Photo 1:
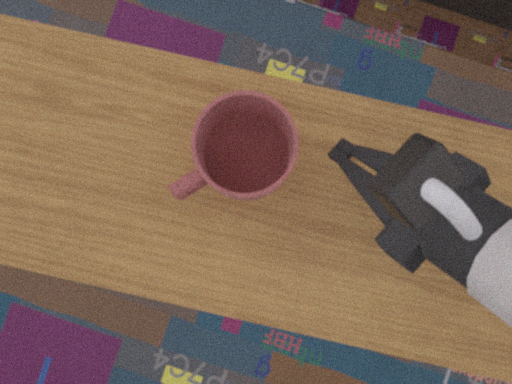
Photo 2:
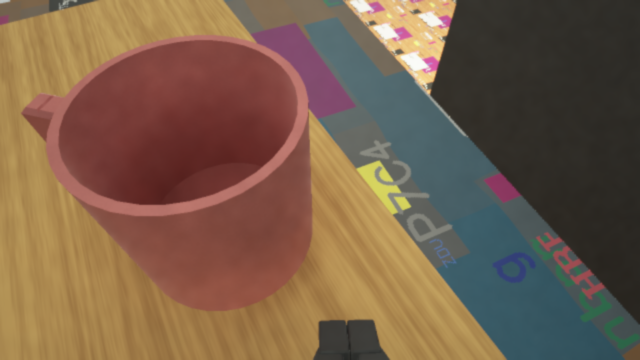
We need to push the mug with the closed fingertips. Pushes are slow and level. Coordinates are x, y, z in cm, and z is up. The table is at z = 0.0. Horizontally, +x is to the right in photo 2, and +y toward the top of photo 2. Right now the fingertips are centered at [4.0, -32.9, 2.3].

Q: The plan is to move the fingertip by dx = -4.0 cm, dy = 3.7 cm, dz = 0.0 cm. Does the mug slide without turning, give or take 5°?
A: Yes
